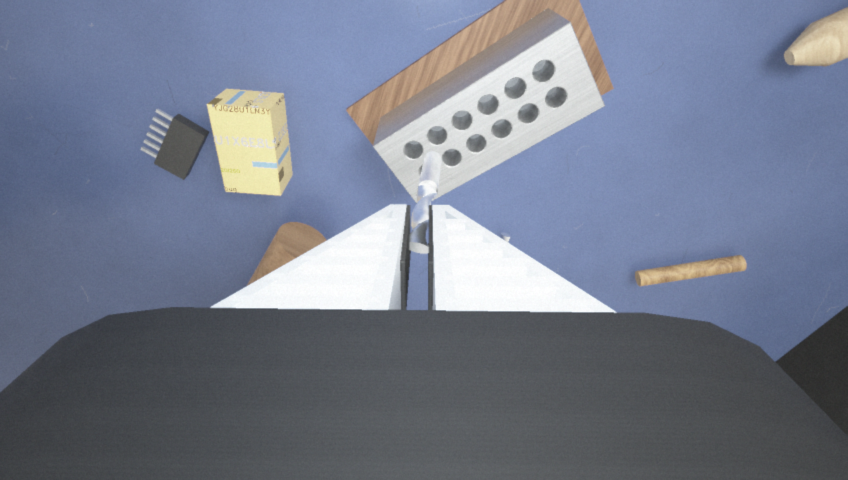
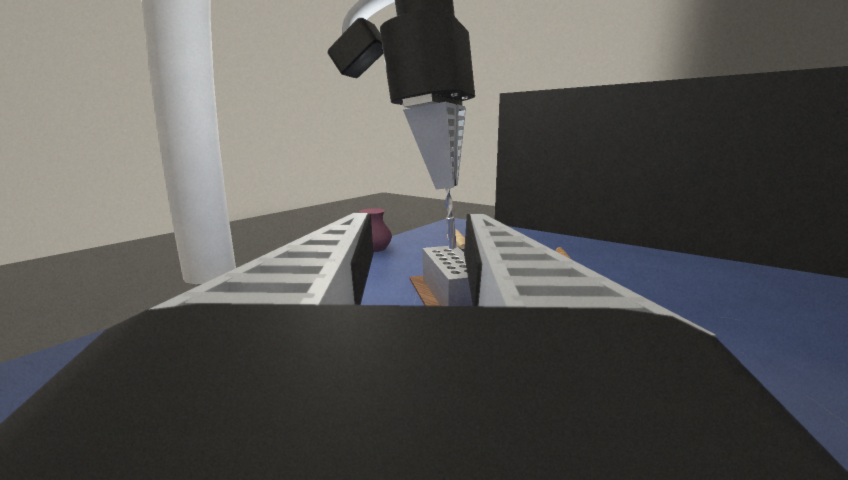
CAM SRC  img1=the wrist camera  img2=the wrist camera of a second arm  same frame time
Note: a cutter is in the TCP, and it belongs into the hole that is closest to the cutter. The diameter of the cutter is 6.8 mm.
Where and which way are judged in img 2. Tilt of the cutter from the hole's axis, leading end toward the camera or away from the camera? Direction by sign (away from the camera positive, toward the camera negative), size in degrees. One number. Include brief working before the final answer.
If it were straight, the cutter would be seen about 72° from end-on
It's seen about 70° from end-on
Its rear end leans 72 - 70 = 2° toward the camera, so its leading end points away from the camera
So: 2
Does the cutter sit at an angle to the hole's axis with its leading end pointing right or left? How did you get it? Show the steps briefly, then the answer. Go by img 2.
Leading end at (452, 248)
50 mm back along its center line: (447, 192)
If it were straight, that would be at (453, 191)
The difference has a component of 5.5 px left
At about 1.19 px/mm, that's 5.5 / 1.19 = 4.6 mm
Its rear end leans asin(4.6 / 50) = 5° that way, so its leading end points right
So: right
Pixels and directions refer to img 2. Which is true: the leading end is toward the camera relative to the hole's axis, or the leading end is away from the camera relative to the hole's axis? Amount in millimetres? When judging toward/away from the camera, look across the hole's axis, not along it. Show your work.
Img 2: leading end at (452, 248), hole at (451, 267)
Img 1: leading end at (432, 159), hole at (437, 136)
Let g be the gap along the axis, d the offset away from img 2's camera, and s the offset to the right in img 2
s ≈ 1.2 mm
In img 2 it looks 16.8 mm out along the axis: 0.94 g + 0.35 d = 16.8
In img 1 it looks -2.1 mm across the axis (right is positive): 0.98 d + 0.19 s = -2.1
Solving: g = 18.8 mm, d = -2.4 mm
So: 2.4 mm toward
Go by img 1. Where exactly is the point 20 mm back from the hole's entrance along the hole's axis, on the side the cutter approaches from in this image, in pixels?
(438, 156)
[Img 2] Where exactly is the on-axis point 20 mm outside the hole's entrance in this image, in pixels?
(451, 246)
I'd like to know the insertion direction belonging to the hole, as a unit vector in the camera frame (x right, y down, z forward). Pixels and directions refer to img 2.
[0.01, 0.96, 0.27]
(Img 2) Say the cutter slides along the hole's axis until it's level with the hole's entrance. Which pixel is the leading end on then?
(452, 268)
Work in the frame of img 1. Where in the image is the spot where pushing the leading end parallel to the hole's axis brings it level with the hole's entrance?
(432, 139)
